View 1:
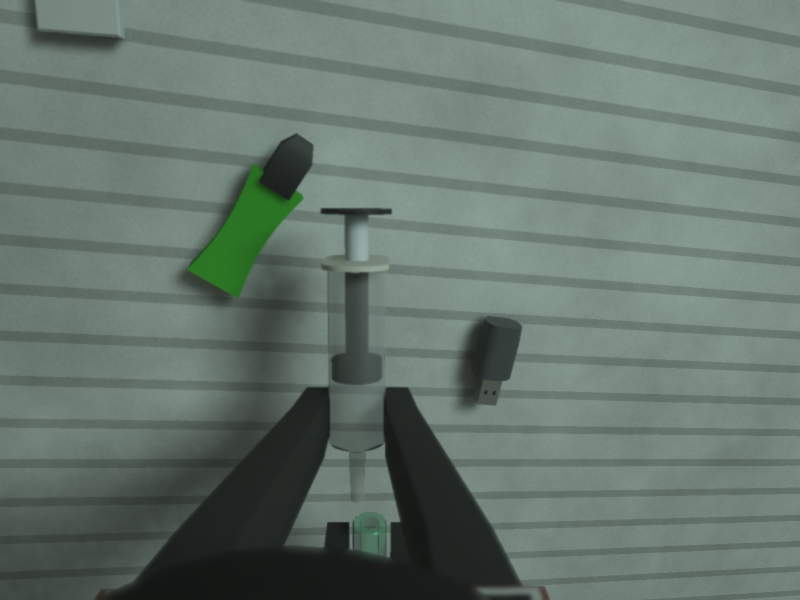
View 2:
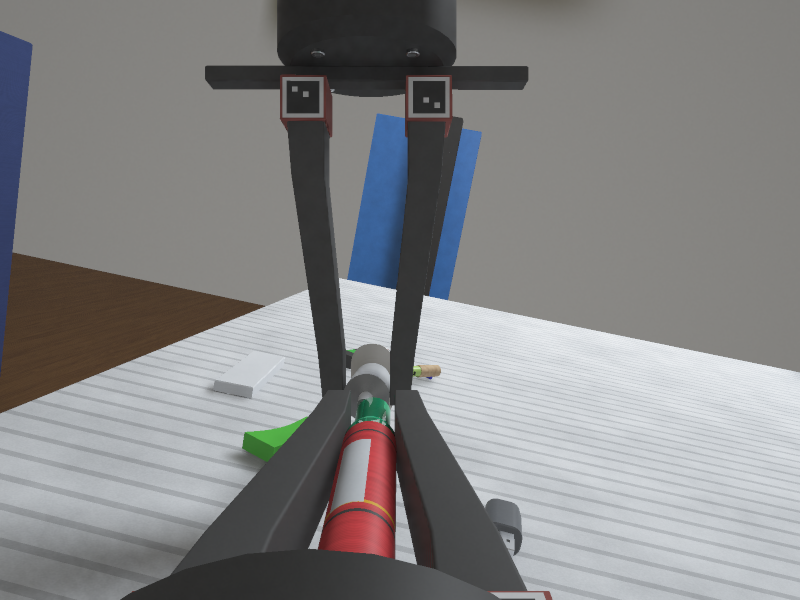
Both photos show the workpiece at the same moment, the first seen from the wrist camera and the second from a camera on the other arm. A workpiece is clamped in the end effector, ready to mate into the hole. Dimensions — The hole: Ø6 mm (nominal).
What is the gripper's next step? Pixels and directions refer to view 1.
Tilt the workpiece's tail end 11° to the near side, pivoting on its tip. Shift the workpiece 0.0038 m right. Then push it straight in.
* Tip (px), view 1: x=357, y=499
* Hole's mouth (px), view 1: x=369, y=522
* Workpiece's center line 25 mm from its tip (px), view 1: x=357, y=424
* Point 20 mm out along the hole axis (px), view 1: x=369, y=469
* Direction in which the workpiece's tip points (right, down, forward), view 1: [-0.01, 0.99, 0.17]
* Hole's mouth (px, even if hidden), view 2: x=373, y=413
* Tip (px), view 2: x=363, y=405
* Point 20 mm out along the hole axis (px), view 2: x=376, y=393
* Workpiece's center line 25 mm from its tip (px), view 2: x=366, y=395
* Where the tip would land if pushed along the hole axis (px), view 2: x=361, y=414
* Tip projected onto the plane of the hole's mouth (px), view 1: x=357, y=521

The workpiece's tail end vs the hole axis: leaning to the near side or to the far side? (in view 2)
Far side

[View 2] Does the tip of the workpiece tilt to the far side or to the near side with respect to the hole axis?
Near side
